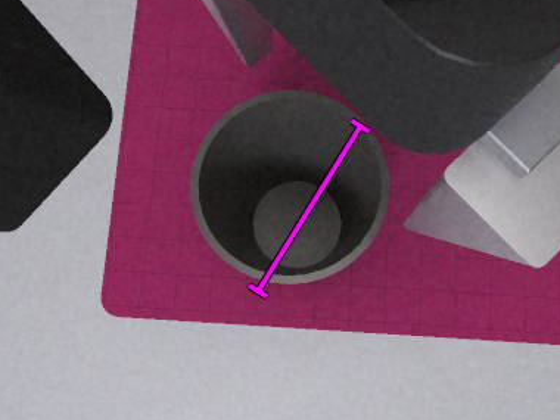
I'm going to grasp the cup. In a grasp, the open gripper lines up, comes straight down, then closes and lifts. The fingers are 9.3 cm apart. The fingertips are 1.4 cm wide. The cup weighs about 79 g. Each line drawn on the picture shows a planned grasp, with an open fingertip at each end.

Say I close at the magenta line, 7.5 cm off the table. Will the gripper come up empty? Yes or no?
No
